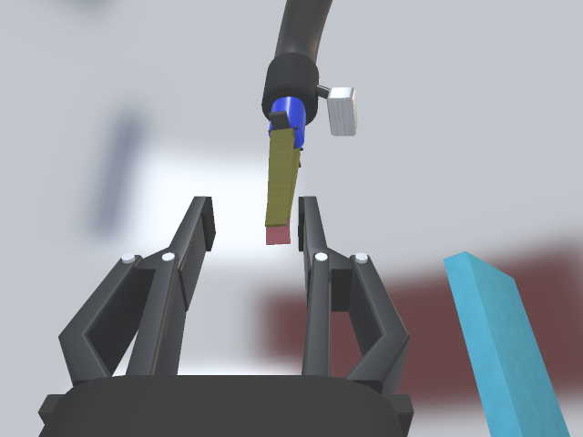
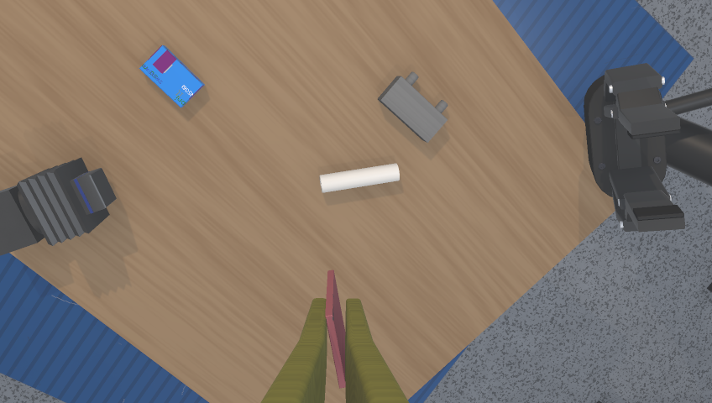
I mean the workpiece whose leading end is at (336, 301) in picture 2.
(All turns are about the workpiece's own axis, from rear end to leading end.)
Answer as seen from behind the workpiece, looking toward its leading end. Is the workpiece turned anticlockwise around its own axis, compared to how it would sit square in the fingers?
Yes

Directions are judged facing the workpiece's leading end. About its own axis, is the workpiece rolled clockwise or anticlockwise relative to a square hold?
Clockwise

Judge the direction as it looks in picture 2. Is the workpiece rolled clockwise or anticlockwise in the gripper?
Anticlockwise
